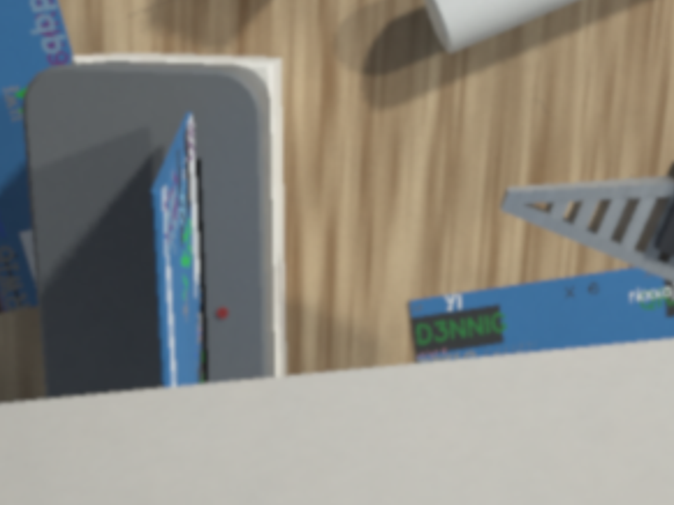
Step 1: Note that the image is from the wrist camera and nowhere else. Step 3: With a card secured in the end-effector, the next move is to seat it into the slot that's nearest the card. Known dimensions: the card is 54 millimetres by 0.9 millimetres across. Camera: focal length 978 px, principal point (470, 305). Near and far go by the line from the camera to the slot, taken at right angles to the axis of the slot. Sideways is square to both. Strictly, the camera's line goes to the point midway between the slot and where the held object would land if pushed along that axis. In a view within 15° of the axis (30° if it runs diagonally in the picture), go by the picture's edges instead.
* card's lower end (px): (196, 272)
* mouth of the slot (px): (202, 312)
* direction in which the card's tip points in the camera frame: [-0.24, -0.26, 0.94]
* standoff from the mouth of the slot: 5 mm
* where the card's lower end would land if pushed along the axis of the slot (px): (199, 266)
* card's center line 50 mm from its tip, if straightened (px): (151, 364)
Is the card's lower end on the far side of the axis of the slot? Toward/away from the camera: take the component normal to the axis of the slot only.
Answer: no
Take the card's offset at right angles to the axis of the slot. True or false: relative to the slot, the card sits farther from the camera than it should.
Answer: False
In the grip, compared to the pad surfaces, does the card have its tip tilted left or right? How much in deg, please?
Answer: left, 8°
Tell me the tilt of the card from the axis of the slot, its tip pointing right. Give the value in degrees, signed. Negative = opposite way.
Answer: -4
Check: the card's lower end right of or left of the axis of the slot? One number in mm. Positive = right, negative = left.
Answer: -4
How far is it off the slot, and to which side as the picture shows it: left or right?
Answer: 4 mm to the left
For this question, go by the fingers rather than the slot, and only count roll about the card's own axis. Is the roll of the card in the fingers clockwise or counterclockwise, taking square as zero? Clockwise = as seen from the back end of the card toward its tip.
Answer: clockwise
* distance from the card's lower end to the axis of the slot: 8 mm
